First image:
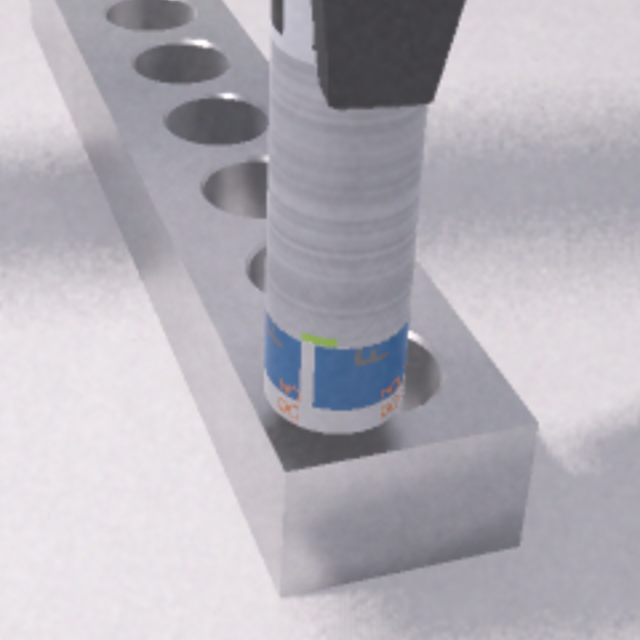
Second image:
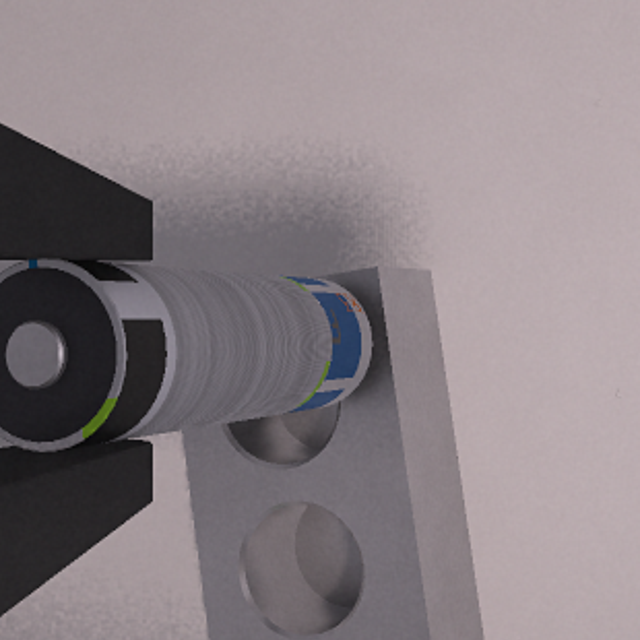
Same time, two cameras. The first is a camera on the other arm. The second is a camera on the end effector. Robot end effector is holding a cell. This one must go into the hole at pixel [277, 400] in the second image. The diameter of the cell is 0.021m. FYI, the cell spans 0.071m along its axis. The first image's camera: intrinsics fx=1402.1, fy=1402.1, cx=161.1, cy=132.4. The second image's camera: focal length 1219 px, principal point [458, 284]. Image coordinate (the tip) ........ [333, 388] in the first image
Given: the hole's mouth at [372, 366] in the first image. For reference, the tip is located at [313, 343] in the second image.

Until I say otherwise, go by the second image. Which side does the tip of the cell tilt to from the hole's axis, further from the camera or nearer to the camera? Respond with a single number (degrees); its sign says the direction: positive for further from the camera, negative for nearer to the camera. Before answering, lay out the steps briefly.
If it were straight, the cell would be seen about 25° from end-on
It's seen about 25° from end-on
Its tail end leans 25 - 25 = 0°
=> 0
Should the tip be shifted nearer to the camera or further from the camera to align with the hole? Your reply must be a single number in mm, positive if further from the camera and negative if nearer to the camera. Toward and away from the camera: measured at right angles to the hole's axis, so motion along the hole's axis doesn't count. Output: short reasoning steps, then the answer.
The second image: tip at [313, 343], hole at [277, 400]
The first image: tip at [333, 388], hole at [372, 366]
Let g be the gap along the axis, d the offset away from the second image's camera, and s the offset downward in the second image
s ≈ -8.6 mm
In the second image it looks -7.1 mm out along the axis: 0.46 g + 0.89 d + 0.04 s = -7.1
In the first image it looks -3.9 mm out along the axis: 0.79 g + 0.25 d + 0.57 s = -3.9
Solving: g = 4.4 mm, d = -9.9 mm
=> 9.9
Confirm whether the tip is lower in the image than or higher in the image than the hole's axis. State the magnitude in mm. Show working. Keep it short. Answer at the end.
Tip at [313, 343], hole at [277, 400]
Gap along the axis ≈ 4.4 mm
Pushed straight in, it lands at [324, 342]
Its miss has a component of 51.5 px toward the top of the picture
Scale that way ≈ 6.0 px/mm
Offset = 51.5 / 6.0 = 8.6 mm
=> 8.6 mm higher
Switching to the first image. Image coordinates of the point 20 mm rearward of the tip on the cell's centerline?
[338, 280]
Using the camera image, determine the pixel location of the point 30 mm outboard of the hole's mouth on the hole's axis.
[385, 206]
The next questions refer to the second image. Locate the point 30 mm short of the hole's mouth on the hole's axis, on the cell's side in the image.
[181, 416]
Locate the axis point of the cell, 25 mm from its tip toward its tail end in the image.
[239, 346]
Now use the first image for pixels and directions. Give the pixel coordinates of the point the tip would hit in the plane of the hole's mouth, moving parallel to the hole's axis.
[331, 410]
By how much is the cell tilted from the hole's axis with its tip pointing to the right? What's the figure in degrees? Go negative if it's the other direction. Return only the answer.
0
